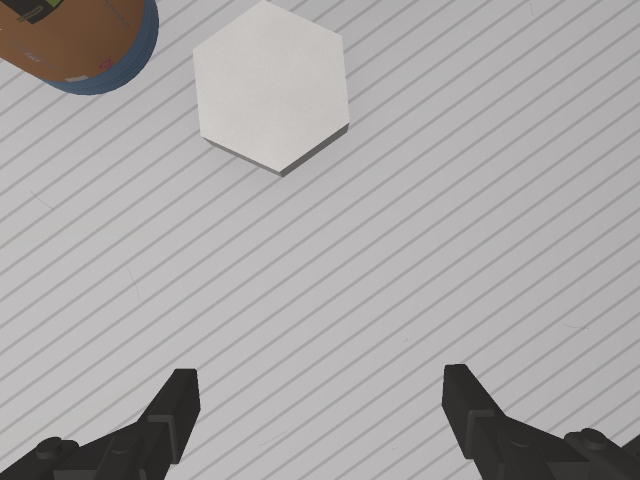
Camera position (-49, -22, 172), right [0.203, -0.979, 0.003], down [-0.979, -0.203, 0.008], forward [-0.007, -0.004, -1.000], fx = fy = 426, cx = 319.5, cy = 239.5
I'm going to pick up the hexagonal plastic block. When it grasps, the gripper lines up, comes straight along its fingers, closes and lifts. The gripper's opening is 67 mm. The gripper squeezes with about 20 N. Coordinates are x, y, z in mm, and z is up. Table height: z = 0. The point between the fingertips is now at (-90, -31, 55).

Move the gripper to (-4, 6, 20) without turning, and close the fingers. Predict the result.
The fingers miss it, and close on air.

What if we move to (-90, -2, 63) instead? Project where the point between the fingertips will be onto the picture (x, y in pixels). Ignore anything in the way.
(212, 375)

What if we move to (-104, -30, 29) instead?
(311, 401)

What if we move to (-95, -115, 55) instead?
(614, 464)

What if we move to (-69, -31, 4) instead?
(331, 289)

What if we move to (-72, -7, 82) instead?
(228, 327)
